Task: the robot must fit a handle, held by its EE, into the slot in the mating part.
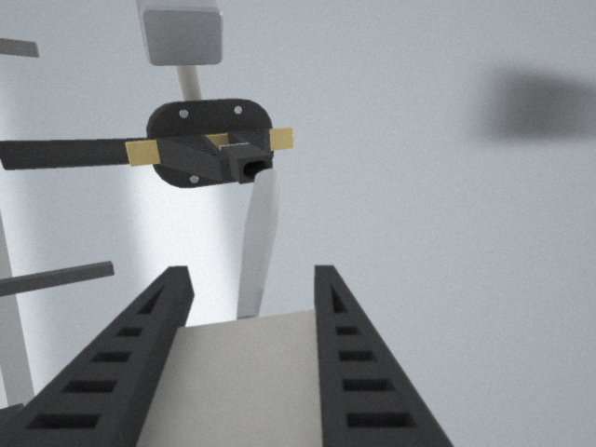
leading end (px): (269, 173)
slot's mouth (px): (256, 169)
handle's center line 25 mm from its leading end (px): (264, 207)
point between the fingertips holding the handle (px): (252, 280)
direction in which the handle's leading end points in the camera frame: [0.00, -0.56, 0.83]
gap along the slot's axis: 0.0121 m
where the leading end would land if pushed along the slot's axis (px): (260, 167)
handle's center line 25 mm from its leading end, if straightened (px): (293, 189)
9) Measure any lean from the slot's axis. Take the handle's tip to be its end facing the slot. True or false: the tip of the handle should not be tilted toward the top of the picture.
True
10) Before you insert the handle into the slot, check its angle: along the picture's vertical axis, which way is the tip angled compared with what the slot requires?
Up
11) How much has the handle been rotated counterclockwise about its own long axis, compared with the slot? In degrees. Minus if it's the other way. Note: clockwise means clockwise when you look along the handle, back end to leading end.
11
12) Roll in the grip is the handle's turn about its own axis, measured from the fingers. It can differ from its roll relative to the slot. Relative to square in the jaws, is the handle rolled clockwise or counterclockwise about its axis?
counterclockwise
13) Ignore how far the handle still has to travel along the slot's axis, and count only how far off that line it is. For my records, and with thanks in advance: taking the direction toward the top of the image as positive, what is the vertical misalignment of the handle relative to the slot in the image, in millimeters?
+0.8 mm
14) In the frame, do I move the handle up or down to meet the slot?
down
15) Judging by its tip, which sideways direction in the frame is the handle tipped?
Right
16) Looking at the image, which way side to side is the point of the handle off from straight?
Right
